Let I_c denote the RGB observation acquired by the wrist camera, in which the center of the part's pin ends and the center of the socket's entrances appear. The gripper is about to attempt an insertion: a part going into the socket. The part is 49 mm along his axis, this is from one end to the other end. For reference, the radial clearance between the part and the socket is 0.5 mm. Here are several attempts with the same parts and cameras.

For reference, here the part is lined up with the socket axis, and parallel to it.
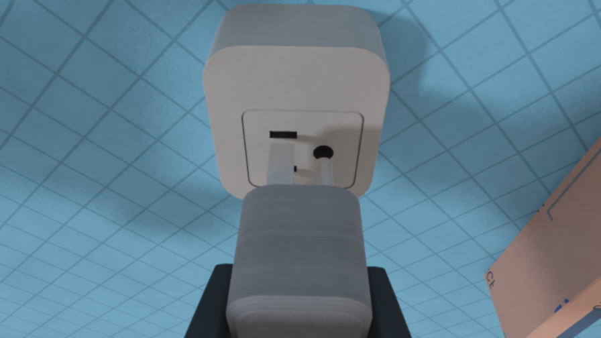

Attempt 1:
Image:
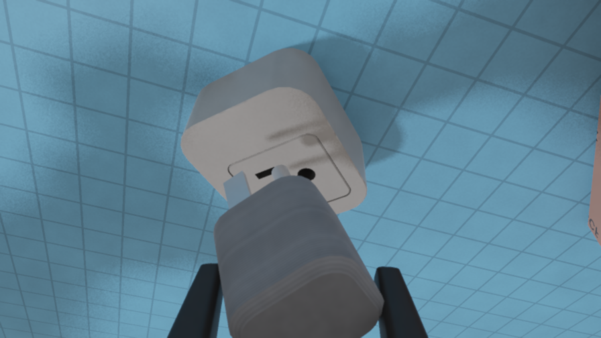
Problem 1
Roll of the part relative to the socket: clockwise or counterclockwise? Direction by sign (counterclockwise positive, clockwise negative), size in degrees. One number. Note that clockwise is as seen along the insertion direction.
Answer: 0

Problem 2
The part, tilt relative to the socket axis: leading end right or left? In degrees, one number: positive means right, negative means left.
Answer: -17

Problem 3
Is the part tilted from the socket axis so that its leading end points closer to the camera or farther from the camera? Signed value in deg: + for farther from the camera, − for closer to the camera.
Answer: 12

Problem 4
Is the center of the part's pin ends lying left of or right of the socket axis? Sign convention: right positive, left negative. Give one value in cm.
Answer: -0.8

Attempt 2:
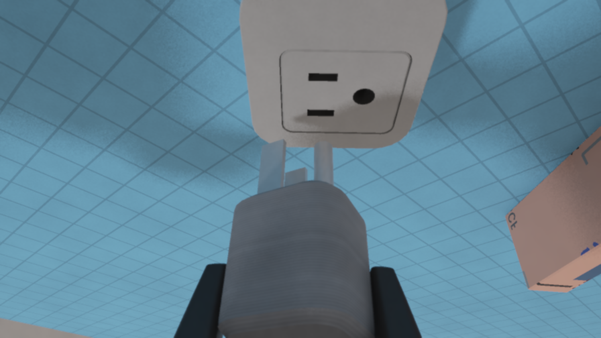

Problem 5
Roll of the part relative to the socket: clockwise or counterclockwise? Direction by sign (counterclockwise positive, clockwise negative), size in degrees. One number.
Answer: 27

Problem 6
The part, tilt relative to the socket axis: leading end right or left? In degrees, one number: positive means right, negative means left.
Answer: 0

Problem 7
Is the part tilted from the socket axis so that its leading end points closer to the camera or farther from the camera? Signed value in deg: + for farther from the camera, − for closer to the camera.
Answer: 2

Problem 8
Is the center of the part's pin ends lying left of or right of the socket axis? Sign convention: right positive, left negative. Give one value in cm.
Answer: -1.0
